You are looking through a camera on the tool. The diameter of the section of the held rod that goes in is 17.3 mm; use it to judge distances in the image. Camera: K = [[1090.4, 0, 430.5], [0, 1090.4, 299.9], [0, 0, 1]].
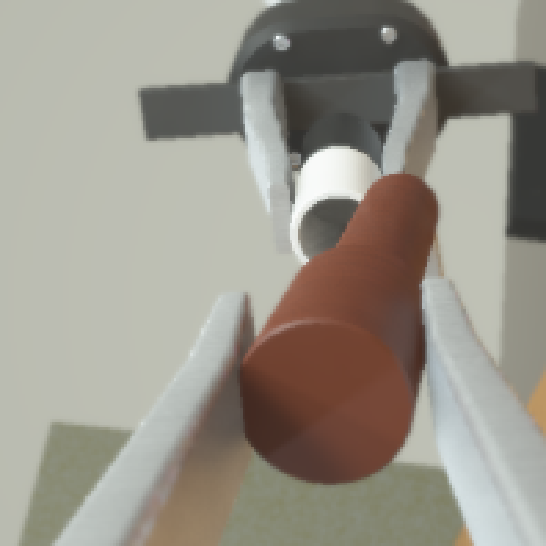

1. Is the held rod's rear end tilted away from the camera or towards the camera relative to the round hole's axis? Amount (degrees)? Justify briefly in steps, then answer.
Tip at (400, 211)
50 mm back along its center line: (371, 283)
If it were straight, that would be at (411, 311)
The difference has a component of 27.3 px towards the camera
At about 5.11 px/mm, that's 27.3 / 5.11 = 5.3 mm
Its rear end leans asin(5.3 / 50) = 6° that way, so its tip points away from the camera
Final answer: Towards, 6°
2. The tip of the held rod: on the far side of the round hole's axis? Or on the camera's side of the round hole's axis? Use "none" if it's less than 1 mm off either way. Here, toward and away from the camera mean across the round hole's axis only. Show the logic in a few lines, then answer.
Tip at (400, 211), round hole at (339, 235)
Gap along the axis ≈ 10.5 mm
Pushed straight in, it lands at (398, 194)
Its miss has a component of 38.5 px towards the camera
Scale that way ≈ 4.08 px/mm
Offset = 38.5 / 4.08 = 9.4 mm
Final answer: Camera's side
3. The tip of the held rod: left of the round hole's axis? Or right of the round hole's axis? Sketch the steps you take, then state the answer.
Tip at (400, 211), round hole at (339, 235)
Gap along the axis ≈ 10.5 mm
Pushed straight in, it lands at (398, 194)
Its miss has a component of 61.0 px right
Scale that way ≈ 4.37 px/mm
Offset = 61.0 / 4.37 = 14.0 mm
Final answer: Right
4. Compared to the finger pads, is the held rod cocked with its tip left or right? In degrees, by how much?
Right, 8°
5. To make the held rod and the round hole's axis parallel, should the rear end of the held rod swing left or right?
Right
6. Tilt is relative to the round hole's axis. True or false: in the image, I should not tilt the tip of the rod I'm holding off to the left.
False
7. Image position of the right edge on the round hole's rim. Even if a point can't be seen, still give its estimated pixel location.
(380, 234)
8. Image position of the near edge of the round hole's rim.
(337, 196)
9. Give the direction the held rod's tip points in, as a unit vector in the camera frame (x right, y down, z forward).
[0.08, -0.33, 0.94]
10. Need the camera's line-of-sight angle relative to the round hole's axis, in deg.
22°
